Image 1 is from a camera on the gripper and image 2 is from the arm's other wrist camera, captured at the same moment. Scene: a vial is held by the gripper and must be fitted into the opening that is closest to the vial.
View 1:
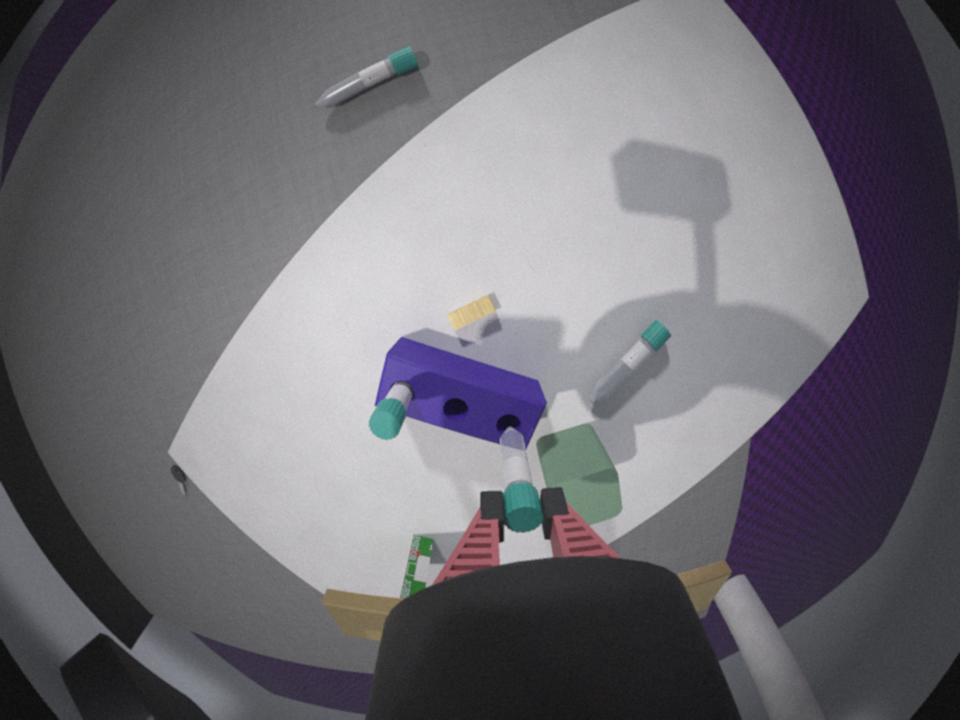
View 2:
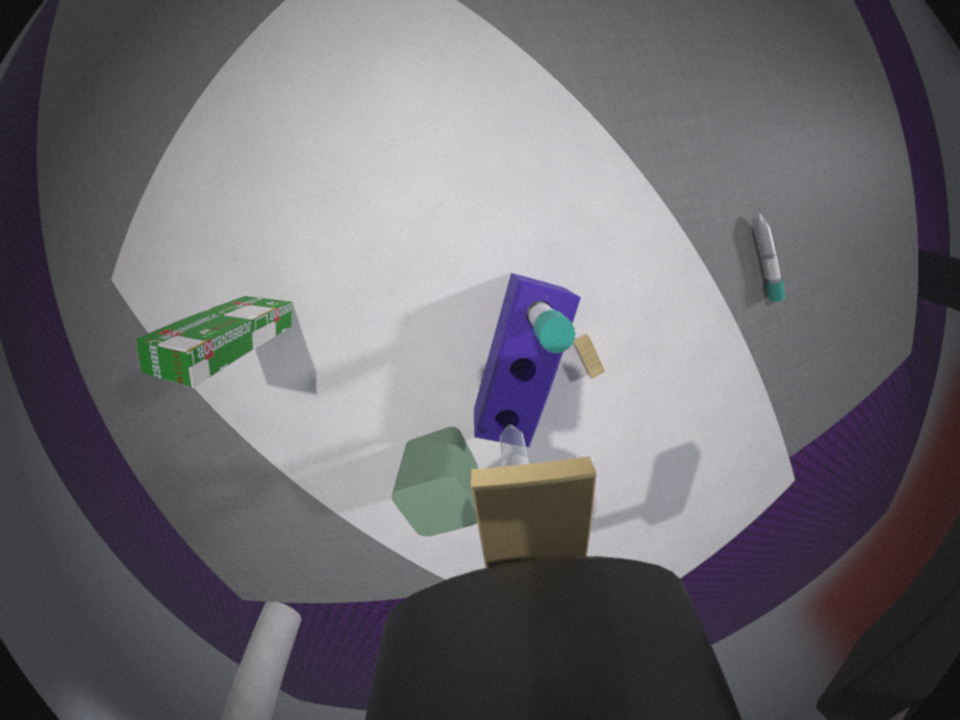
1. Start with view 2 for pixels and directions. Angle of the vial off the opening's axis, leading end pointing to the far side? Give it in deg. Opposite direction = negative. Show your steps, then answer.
If it were straight, the vial would be seen about 32° from end-on
It's seen about 32° from end-on
Its tail end leans 32 - 32 = 0°
Answer: 0
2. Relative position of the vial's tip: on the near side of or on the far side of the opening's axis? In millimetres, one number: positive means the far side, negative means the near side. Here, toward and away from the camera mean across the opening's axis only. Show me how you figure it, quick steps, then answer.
View 2: leading end at [510, 427], opening at [506, 420]
View 1: leading end at [510, 429], opening at [508, 425]
Let g be the gap along the axis, d the offset away from view 2's camera, and s the offset to the right in view 2
s ≈ 1.0 mm
In view 2 it looks 3.8 mm out along the axis: 0.51 g + 0.86 d = 3.8
In view 1 it looks 0.4 mm across the axis (right is positive): 1.0 d + 0.02 s = 0.4
Solving: g = 6.8 mm, d = 0.4 mm
Answer: 0.4
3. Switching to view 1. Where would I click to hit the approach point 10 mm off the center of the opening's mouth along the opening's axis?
[509, 434]
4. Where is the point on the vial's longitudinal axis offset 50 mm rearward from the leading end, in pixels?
[519, 491]
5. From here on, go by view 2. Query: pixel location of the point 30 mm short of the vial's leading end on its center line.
[514, 461]
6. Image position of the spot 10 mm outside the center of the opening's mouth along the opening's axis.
[508, 430]
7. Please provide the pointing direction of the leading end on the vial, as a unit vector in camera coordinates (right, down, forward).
[-0.01, -0.34, 0.94]
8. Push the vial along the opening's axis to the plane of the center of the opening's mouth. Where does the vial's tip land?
[508, 420]
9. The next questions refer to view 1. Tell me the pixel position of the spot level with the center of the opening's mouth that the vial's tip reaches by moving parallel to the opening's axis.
[509, 423]
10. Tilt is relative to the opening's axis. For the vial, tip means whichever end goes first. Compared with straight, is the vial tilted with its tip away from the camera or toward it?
It's tilted with its tip toward the camera.
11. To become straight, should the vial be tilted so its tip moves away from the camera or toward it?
It should be tilted so its tip moves away from the camera.
